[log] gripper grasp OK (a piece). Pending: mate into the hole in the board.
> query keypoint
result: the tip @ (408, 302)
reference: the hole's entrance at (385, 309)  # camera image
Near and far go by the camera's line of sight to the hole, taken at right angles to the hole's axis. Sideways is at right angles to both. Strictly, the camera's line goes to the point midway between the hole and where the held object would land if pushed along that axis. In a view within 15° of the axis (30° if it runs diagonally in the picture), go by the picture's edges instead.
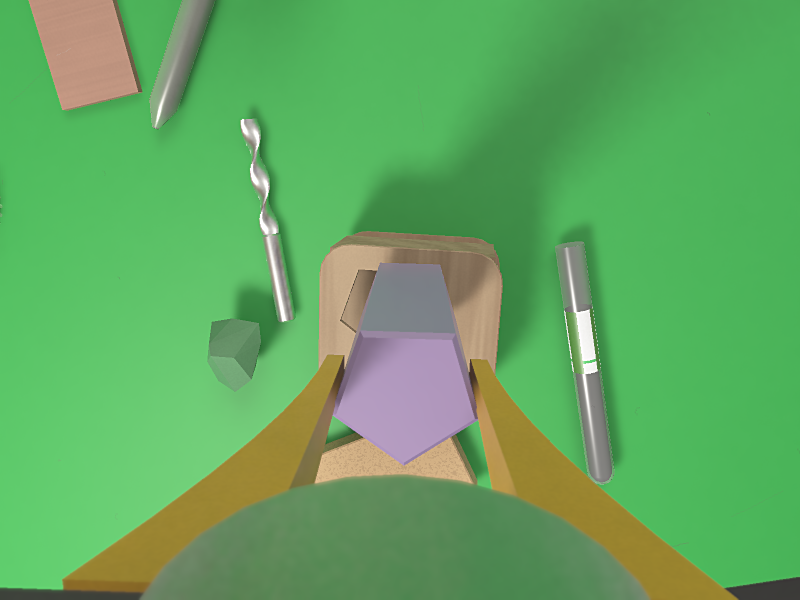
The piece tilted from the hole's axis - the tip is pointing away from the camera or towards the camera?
away
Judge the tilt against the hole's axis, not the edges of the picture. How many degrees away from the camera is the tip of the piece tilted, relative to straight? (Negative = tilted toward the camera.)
3°
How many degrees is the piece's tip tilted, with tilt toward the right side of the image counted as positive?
-5°
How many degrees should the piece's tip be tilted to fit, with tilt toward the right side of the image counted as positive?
5°
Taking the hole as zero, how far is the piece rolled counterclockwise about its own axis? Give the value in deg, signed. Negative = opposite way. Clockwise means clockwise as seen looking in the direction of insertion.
1
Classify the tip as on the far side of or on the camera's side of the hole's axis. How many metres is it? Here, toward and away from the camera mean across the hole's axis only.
camera's side, 0.0086 m
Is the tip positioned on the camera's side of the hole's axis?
yes
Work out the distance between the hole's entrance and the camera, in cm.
23.7 cm
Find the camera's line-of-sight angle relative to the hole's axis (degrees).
17°
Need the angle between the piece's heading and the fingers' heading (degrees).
0°
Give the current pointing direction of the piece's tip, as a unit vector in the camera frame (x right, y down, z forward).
[0.02, -0.24, 0.97]
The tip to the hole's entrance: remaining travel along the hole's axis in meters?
0.0078 m
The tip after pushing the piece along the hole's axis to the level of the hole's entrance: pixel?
(411, 297)
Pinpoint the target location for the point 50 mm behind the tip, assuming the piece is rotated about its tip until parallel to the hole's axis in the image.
(390, 345)
